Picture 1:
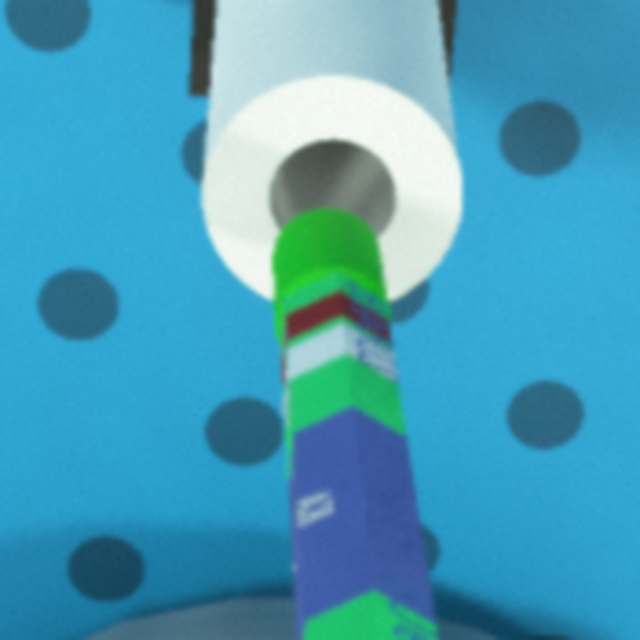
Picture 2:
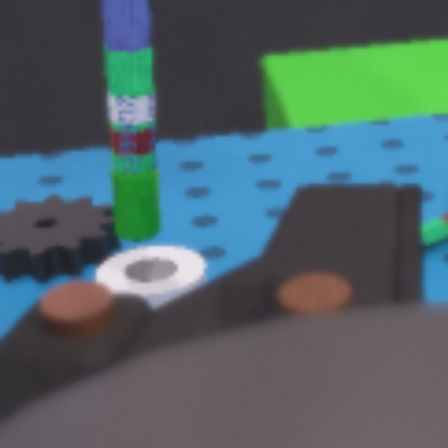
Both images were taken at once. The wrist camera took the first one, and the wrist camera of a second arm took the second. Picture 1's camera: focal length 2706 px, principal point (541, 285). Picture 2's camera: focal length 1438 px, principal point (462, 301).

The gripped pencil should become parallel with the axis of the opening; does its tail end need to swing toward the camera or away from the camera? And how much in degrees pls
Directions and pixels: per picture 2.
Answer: Toward, 1°
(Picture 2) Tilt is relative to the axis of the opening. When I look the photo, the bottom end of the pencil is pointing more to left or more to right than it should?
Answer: left
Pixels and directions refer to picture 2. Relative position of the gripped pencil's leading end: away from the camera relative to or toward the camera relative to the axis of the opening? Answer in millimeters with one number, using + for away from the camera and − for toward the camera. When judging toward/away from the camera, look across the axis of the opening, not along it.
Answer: -0.4
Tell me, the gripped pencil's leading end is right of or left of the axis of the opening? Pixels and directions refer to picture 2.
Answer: Left
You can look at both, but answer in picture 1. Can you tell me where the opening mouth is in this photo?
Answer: (333, 197)
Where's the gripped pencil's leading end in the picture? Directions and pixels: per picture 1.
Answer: (325, 255)
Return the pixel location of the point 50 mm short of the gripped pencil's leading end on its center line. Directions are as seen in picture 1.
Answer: (357, 554)
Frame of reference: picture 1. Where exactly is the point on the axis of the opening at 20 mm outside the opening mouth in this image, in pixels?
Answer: (335, 306)
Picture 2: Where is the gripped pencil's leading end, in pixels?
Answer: (138, 234)
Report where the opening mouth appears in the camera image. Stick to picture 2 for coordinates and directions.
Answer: (150, 269)
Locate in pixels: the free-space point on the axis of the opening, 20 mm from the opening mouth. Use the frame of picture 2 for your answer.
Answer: (138, 176)
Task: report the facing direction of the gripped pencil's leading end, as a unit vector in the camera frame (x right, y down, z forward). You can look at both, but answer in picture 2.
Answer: [-0.05, 0.89, 0.45]
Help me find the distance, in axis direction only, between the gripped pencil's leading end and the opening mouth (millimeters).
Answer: 8.1 mm
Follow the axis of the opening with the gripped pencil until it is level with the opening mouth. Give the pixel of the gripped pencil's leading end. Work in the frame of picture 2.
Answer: (143, 271)
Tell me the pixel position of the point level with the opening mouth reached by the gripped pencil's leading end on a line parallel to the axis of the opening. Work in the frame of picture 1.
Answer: (325, 212)
